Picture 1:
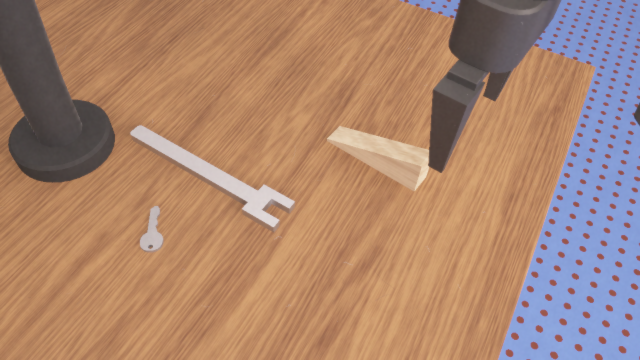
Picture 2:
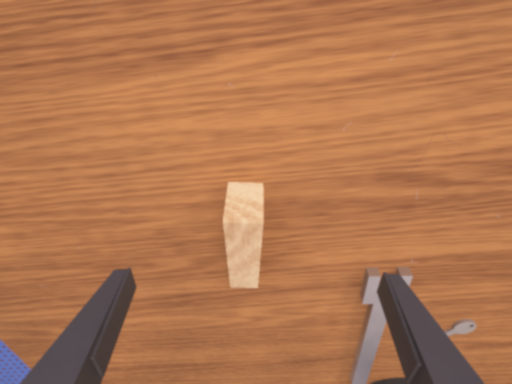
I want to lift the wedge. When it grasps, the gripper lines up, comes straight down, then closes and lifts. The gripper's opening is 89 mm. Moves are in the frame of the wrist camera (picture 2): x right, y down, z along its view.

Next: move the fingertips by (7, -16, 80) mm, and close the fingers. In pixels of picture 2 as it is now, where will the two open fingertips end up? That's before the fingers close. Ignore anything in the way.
(193, 217) and (341, 219)

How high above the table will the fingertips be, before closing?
21 mm

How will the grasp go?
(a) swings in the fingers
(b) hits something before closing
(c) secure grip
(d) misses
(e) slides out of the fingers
c
